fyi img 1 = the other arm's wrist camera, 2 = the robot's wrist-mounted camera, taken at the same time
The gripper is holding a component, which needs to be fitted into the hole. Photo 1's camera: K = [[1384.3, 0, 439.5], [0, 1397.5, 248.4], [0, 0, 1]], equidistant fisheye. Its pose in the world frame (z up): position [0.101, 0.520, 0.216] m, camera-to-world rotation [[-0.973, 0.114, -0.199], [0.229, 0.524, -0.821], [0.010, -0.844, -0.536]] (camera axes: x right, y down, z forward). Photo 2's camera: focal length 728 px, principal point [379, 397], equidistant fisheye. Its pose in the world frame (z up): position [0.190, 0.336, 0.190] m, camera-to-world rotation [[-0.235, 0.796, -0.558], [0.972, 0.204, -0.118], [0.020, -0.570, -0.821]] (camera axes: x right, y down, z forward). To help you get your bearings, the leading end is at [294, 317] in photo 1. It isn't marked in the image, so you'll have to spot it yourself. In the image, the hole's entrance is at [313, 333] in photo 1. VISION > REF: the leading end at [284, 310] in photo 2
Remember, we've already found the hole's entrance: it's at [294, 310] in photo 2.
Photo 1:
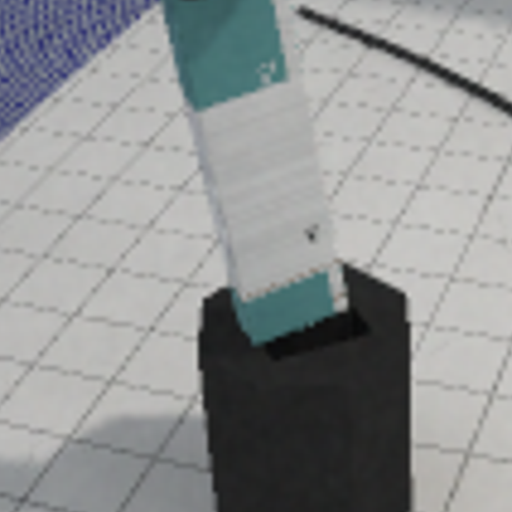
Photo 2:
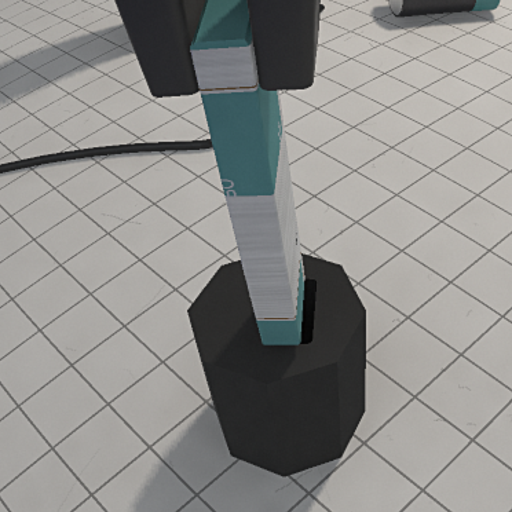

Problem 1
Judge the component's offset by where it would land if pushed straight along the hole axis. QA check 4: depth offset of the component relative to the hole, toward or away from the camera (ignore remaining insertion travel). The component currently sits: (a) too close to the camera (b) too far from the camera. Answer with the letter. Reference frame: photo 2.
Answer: a
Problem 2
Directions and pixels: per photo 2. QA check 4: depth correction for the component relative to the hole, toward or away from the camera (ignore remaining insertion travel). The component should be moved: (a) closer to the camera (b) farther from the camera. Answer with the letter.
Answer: b
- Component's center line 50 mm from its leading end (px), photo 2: [258, 173]
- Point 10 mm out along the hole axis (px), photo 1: [311, 293]
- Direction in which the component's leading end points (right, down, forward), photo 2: [0.00, 0.45, 0.89]
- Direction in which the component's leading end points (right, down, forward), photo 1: [0.12, 0.81, 0.57]
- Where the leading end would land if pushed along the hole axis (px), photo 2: [285, 319]
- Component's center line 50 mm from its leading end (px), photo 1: [247, 105]
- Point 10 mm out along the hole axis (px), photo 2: [291, 283]
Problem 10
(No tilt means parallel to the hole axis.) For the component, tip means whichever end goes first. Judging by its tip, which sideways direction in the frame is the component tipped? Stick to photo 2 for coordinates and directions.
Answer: Right
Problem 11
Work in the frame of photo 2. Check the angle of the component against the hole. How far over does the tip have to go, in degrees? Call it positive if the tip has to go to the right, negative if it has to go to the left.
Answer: -2.4°
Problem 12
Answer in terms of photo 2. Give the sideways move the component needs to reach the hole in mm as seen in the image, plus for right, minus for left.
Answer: +2.6 mm
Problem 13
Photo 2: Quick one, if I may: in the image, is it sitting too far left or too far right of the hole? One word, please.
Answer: left
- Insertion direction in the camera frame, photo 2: [-0.02, 0.57, 0.82]
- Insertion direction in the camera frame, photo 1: [-0.01, 0.84, 0.54]
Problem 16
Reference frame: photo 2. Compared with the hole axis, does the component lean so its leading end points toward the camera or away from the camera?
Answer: Away
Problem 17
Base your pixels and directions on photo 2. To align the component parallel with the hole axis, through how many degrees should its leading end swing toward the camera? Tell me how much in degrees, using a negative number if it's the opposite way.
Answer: 7.5
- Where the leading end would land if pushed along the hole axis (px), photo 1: [295, 331]
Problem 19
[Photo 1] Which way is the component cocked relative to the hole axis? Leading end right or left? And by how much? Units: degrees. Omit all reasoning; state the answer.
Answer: Right, 7.7°
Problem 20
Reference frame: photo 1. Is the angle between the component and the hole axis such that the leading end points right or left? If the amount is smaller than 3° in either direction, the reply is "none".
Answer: Right
